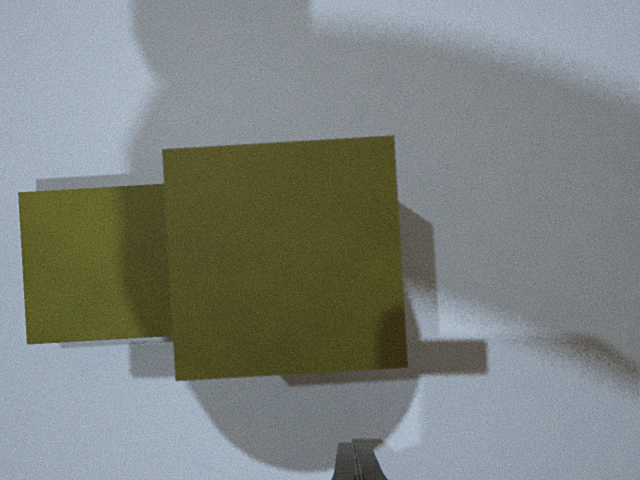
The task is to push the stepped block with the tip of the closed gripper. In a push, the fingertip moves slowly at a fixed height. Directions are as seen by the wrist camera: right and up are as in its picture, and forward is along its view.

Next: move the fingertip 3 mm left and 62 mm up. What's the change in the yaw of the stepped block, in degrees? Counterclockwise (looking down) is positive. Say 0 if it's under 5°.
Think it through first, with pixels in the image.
The push goes from (354, 462) to (346, 269).
In the image, it goes mostly up.
The center of mass is at (251, 255). Projected to the push's height, it's at (256, 254).
The push's line passes right of the center of mass.
Pushing up, right of the center of mass, turns it counterclockwise.
Answer: 19
